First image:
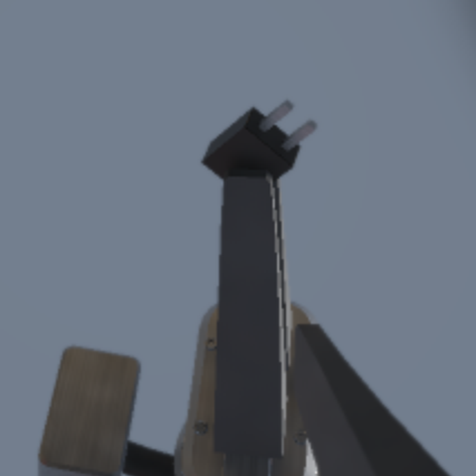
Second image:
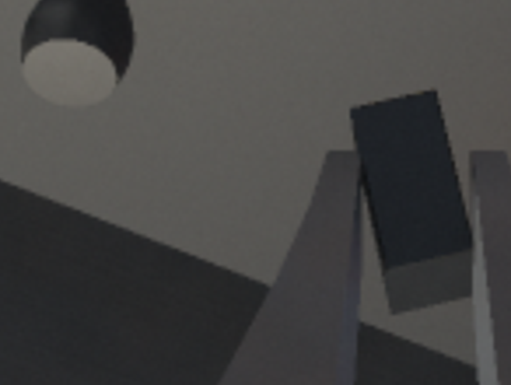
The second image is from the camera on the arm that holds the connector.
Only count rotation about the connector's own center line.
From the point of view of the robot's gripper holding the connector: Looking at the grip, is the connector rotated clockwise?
No

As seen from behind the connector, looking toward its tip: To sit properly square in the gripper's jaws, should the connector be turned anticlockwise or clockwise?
Clockwise
